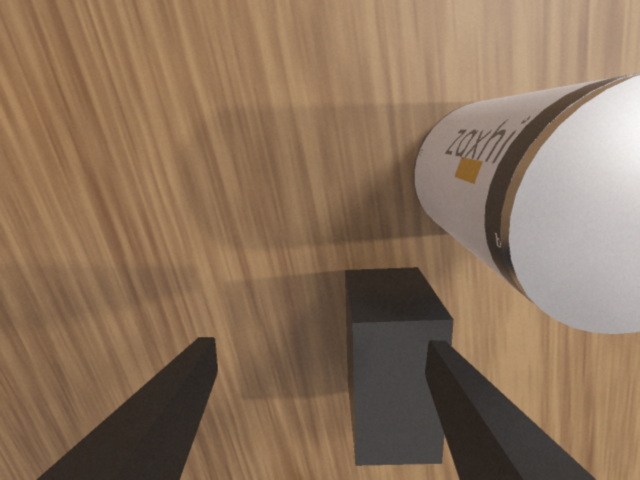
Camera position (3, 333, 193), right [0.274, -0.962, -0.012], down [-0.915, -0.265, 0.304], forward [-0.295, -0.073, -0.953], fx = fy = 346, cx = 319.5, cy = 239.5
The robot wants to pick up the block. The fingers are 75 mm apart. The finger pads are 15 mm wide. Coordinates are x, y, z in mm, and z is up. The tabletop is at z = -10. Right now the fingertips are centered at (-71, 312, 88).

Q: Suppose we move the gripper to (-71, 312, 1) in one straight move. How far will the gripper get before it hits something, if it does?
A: About 36 mm

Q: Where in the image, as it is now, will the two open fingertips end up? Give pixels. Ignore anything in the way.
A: (259, 264) and (385, 265)

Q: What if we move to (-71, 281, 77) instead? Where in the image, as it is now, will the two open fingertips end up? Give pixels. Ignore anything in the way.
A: (301, 355) and (492, 357)

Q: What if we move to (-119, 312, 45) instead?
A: (224, 377) and (369, 379)

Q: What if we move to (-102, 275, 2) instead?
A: (306, 323) and (426, 325)

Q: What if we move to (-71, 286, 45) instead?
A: (296, 311) and (452, 313)
